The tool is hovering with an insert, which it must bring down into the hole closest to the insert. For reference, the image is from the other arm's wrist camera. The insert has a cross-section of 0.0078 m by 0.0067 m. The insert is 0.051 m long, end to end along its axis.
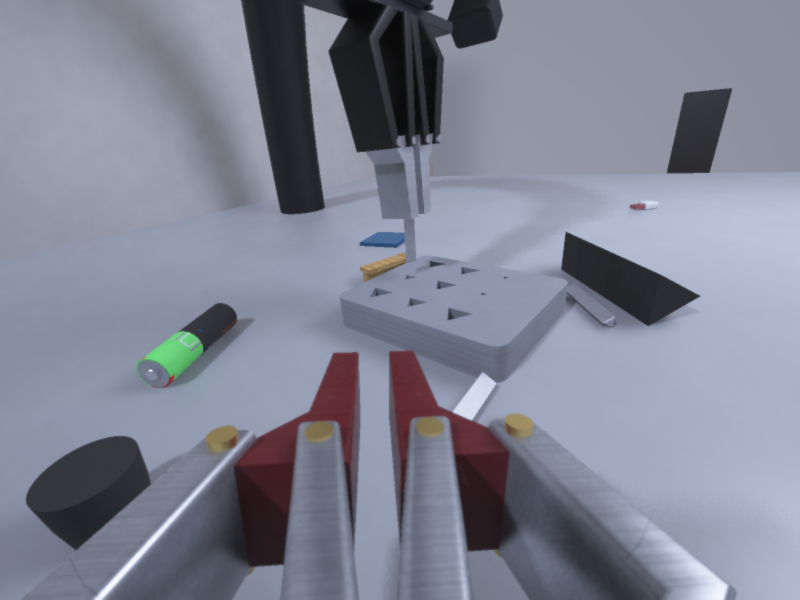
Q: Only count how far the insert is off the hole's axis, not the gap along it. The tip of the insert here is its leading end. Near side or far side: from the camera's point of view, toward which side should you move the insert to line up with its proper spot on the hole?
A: Near side
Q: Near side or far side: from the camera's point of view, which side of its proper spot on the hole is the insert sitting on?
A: Far side
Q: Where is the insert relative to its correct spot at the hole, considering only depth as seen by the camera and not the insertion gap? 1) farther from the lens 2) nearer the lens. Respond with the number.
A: 1
